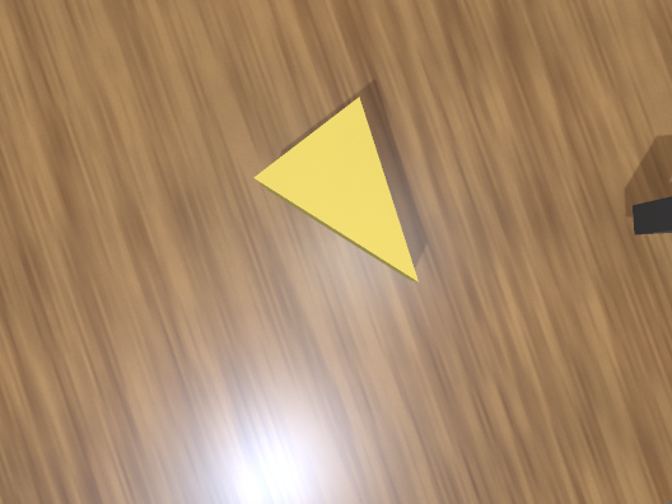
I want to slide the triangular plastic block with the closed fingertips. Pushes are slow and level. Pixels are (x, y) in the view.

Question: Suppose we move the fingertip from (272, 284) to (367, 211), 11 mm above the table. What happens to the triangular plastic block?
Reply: It slides, and turns counterclockwise by about 25° (seen from above).
